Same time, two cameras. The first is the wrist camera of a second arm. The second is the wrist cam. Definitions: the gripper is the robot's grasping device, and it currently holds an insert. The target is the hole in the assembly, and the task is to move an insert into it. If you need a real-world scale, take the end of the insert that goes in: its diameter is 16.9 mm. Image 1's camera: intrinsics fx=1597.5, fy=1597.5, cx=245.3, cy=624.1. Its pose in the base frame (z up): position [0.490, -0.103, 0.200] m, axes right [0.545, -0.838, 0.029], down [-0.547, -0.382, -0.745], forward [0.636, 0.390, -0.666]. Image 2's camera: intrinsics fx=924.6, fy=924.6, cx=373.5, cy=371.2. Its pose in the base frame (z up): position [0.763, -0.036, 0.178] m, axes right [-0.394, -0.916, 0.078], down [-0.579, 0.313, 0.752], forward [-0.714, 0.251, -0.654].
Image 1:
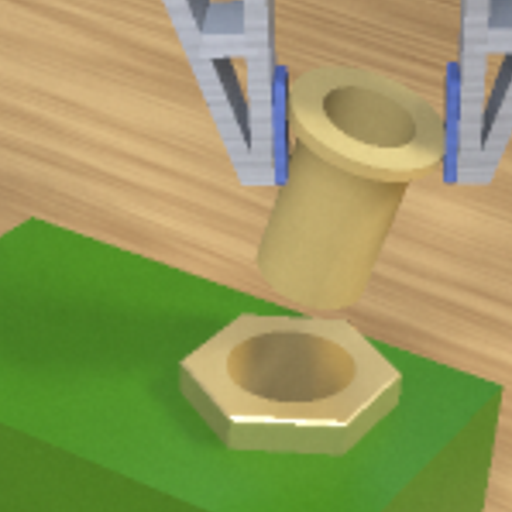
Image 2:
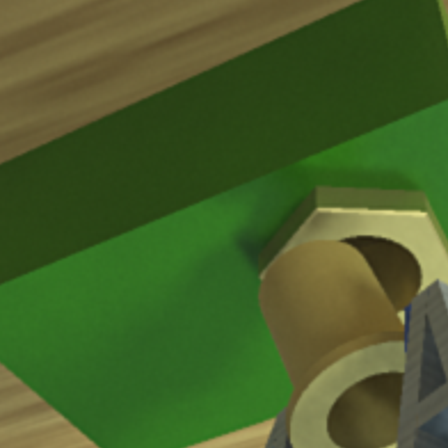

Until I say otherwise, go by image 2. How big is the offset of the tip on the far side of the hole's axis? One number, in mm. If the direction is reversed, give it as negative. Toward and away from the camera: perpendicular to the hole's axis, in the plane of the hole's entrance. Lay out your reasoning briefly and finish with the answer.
Image 2: tip at (315, 289), hole at (362, 281)
Image 1: tip at (311, 270), hole at (290, 365)
Let g be the gap along the axis, d the offset away from image 2's camera, and s the offset to the right in image 2
s ≈ -7.3 mm
In image 2 it looks 0.4 mm out along the axis: 0.69 g + 0.72 d + 0.03 s = 0.4
In image 1 it looks 14.2 mm out along the axis: 0.84 g - 0.33 d - 0.42 s = 14.2
Solving: g = 9.9 mm, d = -8.6 mm
Answer: -8.6
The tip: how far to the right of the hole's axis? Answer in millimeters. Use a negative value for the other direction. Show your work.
Tip at (315, 289), hole at (362, 281)
Gap along the axis ≈ 9.8 mm
Pushed straight in, it lands at (312, 244)
Its miss has a component of 46.4 px left
Scale that way ≈ 6.39 px/mm
Offset = 46.4 / 6.39 = 7.3 mm
Answer: -7.3
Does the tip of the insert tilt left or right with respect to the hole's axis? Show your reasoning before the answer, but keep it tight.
Tip at (315, 289)
20 mm back along its center line: (359, 376)
If it were straight, that would be at (320, 394)
The difference has a component of 39.8 px right
At about 7.61 px/mm, that's 39.8 / 7.61 = 5.2 mm
Its tail end leans asin(5.2 / 20) = 15° that way, so its tip points left
Answer: Left
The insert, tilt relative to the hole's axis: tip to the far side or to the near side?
Far side
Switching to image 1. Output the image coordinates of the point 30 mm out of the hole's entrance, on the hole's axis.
(301, 178)
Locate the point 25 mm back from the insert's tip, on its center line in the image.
(364, 130)
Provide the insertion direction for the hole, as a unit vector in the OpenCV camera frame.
[-0.03, 0.75, 0.67]
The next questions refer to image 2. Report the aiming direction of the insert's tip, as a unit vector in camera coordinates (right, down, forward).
[-0.33, -0.63, 0.70]
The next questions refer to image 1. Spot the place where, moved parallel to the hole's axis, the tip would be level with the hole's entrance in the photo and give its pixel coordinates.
(307, 327)
